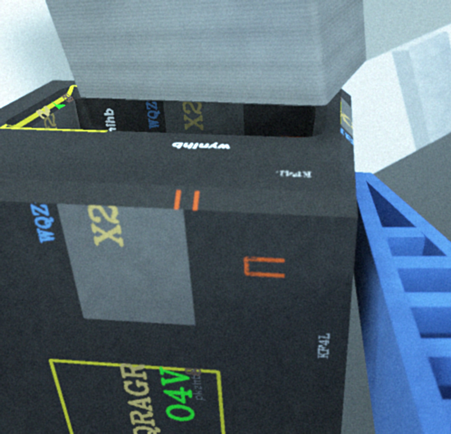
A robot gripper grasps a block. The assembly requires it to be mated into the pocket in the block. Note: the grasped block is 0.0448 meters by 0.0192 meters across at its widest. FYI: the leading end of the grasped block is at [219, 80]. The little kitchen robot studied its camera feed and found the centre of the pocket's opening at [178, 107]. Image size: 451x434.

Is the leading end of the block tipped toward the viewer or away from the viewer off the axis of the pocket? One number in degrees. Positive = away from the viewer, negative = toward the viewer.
2.9
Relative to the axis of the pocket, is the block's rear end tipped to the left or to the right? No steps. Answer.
left
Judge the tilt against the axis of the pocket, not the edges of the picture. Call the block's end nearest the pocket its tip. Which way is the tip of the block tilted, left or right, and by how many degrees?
Right, 8.9 degrees
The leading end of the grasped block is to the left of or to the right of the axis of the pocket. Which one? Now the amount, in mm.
7.2 mm right
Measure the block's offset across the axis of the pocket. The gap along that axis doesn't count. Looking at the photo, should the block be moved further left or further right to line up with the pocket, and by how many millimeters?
Further left, 7.2 mm
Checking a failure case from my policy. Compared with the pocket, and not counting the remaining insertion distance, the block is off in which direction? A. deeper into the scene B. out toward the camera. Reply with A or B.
B
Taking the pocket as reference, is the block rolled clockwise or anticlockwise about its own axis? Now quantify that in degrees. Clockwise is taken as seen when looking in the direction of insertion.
19.4 deg clockwise
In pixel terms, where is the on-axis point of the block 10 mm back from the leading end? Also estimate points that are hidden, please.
[206, 17]
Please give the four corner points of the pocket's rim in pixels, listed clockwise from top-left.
[15, 123], [74, 87], [317, 94], [311, 133]
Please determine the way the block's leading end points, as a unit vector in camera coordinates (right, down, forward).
[0.14, 0.83, 0.54]
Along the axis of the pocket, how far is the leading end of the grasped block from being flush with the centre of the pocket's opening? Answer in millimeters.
5.0 mm
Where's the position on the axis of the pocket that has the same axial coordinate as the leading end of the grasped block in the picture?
[175, 78]
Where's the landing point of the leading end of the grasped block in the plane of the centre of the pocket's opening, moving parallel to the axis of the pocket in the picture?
[221, 109]
